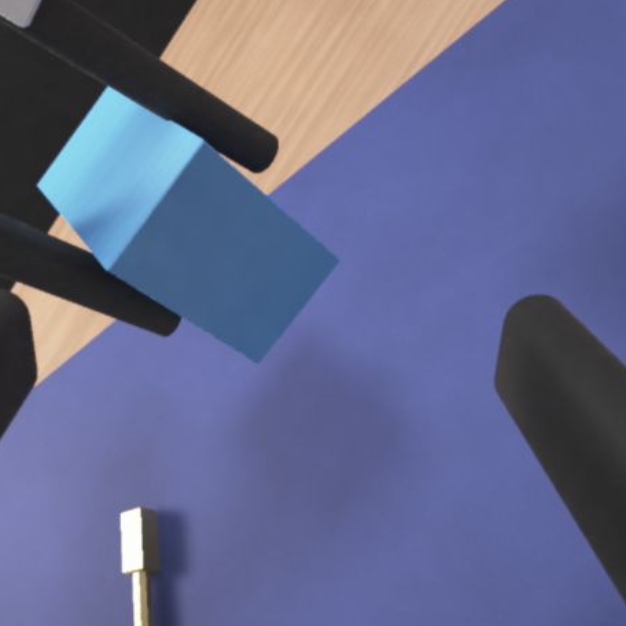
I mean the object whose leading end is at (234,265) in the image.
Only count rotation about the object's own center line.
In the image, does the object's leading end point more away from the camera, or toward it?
toward

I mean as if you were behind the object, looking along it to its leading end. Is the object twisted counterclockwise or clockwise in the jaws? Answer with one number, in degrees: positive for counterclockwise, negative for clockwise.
9

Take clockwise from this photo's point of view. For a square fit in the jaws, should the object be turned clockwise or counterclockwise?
counterclockwise

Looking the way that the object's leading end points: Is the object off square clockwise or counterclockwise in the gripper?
counterclockwise

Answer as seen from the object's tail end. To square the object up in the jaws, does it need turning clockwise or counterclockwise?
clockwise
